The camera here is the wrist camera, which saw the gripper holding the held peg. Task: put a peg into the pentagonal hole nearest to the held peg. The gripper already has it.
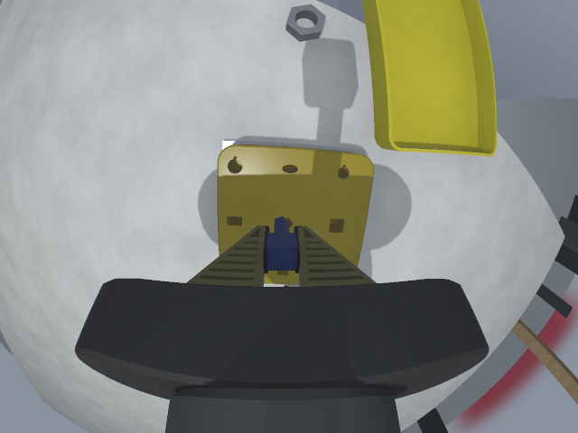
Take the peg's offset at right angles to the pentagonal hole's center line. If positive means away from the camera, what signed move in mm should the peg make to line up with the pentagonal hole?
+7 mm

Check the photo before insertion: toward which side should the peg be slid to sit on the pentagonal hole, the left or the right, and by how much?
The right, 3 mm
